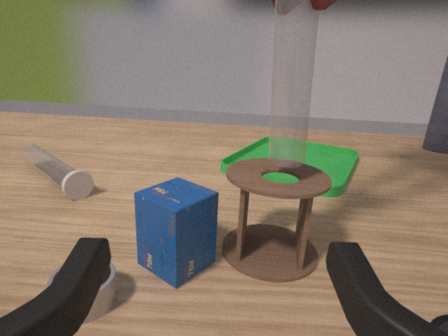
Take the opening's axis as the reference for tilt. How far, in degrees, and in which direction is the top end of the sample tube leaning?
3° to the left
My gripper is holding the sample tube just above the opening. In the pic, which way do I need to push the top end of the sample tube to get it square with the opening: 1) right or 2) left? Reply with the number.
1
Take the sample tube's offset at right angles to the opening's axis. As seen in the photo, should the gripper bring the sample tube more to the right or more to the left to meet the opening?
It should bring it more to the left.
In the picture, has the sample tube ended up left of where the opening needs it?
No
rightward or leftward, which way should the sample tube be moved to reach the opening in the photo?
leftward
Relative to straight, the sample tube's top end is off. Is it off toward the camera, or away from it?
toward
